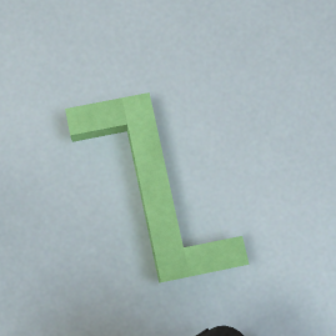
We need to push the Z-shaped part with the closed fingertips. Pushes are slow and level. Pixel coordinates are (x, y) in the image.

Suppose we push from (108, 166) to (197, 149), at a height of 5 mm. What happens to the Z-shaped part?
It slides, and turns clockwise by about 35° (seen from above).
